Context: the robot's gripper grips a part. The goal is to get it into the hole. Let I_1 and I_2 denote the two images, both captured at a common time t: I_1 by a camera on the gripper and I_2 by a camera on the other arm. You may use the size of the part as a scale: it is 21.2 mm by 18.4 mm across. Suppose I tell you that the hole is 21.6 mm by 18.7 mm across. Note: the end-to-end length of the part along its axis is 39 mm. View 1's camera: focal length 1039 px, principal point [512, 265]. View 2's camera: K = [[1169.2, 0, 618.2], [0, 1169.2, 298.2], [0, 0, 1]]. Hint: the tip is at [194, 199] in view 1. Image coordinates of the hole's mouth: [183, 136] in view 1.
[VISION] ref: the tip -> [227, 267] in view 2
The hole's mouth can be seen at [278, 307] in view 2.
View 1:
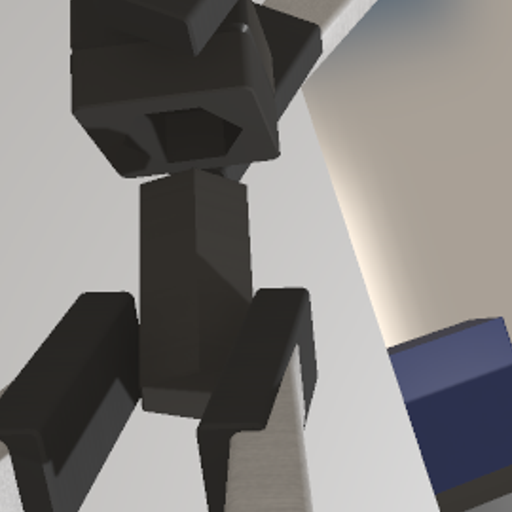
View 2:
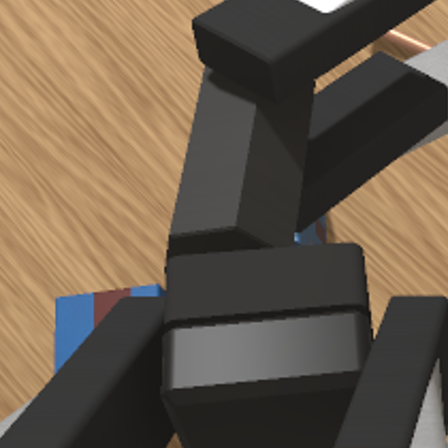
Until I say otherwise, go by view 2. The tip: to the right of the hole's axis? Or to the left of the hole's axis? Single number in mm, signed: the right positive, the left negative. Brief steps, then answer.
Tip at [227, 267], hole at [278, 307]
Gap along the axis ≈ 8.9 mm
Pushed straight in, it lands at [227, 313]
Its miss has a component of 51.0 px to the left
Scale that way ≈ 6.8 px/mm
Offset = 51.0 / 6.8 = 7.5 mm
=> -7.5
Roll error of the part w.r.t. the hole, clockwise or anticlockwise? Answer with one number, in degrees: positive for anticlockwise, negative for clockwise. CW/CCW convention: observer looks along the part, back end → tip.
15
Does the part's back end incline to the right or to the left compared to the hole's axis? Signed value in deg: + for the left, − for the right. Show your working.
Tip at [227, 267]
30 mm back along its center line: [251, 126]
If it were straight, that would be at [227, 127]
The difference has a component of 24.3 px to the right
At about 6.11 px/mm, that's 24.3 / 6.11 = 4.0 mm
Its back end leans asin(4.0 / 30) = 8° that way, so its tip points to the left
=> -8
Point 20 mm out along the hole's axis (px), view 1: [188, 238]
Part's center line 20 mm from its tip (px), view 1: [196, 295]
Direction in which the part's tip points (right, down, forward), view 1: [-0.16, -0.87, 0.47]
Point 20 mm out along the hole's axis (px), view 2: [275, 207]
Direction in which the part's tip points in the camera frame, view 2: [0.05, 0.82, -0.57]
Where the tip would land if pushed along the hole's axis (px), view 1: [191, 156]
